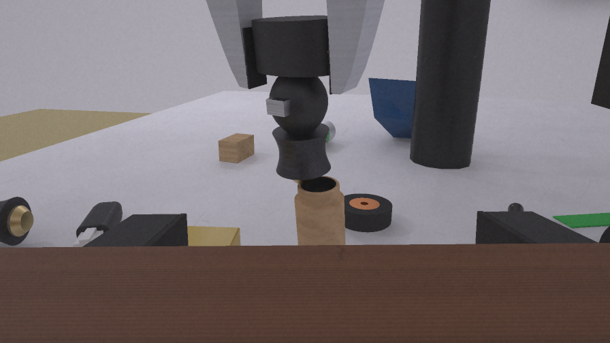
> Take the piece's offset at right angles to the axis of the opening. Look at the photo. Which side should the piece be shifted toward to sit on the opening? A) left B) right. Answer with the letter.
B
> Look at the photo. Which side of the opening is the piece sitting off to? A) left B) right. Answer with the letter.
A
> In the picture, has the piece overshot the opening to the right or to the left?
It has overshot to the left.
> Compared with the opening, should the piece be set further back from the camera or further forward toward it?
Further forward
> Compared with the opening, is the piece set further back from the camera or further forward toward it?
Further back
